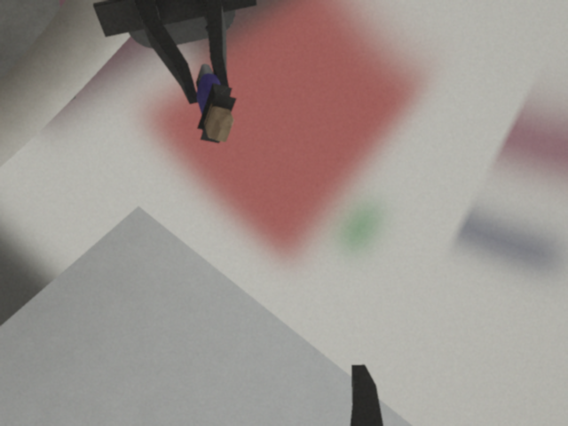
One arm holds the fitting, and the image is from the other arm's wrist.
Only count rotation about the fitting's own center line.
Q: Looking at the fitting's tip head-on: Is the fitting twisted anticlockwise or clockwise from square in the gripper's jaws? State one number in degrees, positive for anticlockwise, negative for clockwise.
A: -30

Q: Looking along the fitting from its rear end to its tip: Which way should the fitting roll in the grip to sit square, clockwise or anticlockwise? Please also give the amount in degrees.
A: clockwise, 30 degrees

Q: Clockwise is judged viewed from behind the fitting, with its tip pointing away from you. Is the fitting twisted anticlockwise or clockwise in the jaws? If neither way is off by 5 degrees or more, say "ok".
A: anticlockwise
